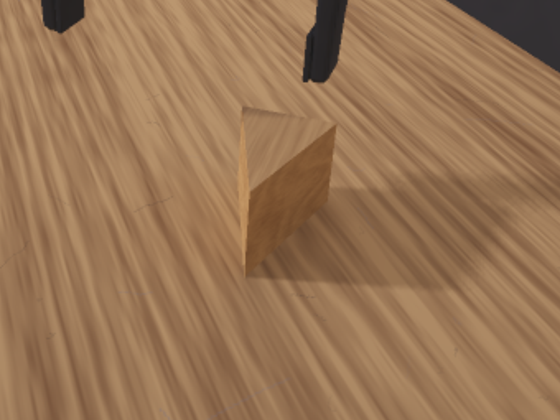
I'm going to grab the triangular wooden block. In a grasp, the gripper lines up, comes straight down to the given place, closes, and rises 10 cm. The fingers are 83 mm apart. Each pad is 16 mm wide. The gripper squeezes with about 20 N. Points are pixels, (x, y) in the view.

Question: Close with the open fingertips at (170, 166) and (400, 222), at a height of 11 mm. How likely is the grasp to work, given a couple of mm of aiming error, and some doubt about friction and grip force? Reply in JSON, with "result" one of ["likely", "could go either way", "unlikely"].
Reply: {"result": "likely"}
